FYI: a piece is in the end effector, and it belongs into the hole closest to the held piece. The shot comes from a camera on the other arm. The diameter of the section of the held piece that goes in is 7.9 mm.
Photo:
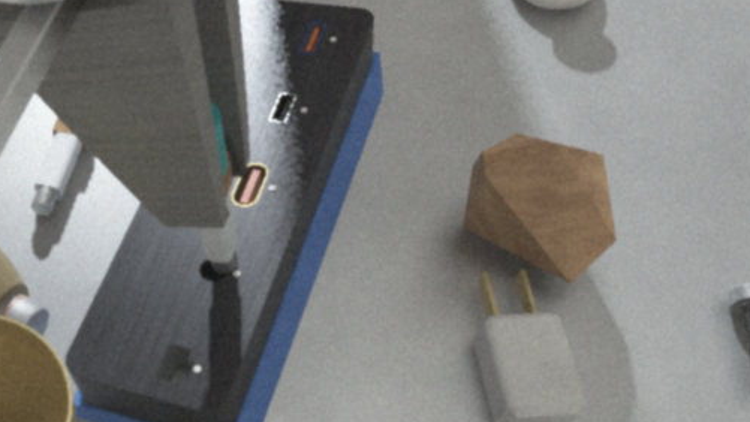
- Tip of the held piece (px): [225, 263]
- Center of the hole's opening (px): [213, 269]
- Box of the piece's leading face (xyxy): [212, 253, 237, 274]
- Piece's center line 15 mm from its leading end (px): [219, 234]
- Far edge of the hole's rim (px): [211, 258]

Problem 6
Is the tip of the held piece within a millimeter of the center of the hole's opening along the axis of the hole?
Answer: Yes
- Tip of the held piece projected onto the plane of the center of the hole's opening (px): [225, 264]

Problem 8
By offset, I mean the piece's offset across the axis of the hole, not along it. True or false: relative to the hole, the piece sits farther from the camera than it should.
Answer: True

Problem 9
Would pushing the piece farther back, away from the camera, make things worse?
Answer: Yes

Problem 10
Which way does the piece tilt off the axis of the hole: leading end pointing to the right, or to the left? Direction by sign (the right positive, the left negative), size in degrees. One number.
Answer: 0

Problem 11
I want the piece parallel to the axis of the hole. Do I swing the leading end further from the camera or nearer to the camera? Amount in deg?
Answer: Nearer, 1°

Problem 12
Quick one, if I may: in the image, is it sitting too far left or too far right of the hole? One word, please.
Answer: right
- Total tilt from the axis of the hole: 1°
